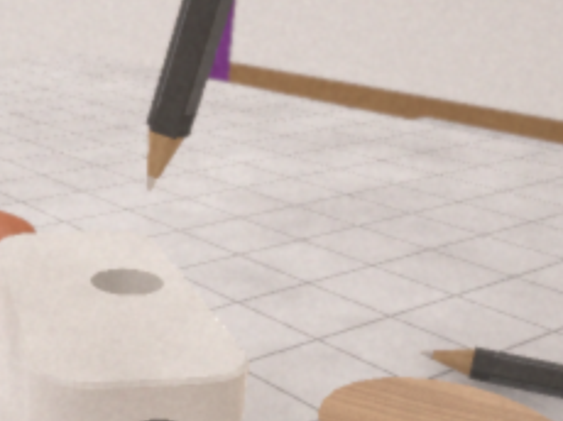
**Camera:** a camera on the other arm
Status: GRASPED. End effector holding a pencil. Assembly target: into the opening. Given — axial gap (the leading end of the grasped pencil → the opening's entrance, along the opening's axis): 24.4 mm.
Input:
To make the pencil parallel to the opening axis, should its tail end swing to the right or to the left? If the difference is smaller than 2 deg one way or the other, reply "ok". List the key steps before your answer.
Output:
Leading end at [149, 189]
30 mm back along its center line: [186, 68]
If it were straight, that would be at [157, 60]
The difference has a component of 29.2 px to the right
At about 4.56 px/mm, that's 29.2 / 4.56 = 6.4 mm
Its tail end leans asin(6.4 / 30) = 12° that way, so its leading end points to the left
Final answer: Left

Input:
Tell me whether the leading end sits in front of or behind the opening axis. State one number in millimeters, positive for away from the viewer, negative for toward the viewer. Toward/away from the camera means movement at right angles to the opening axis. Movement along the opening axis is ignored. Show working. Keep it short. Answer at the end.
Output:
Leading end at [149, 189], opening at [127, 281]
Gap along the axis ≈ 24.4 mm
Pushed straight in, it lands at [142, 285]
Its miss has a component of 3.0 px toward the viewer
Scale that way ≈ 1.47 px/mm
Offset = 3.0 / 1.47 = 2.0 mm
Final answer: -2.0

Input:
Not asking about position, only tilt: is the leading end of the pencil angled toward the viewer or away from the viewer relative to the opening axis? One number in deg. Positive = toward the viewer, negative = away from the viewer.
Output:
-7
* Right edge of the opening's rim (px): [163, 283]
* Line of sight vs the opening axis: 69 deg
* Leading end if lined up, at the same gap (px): [132, 186]
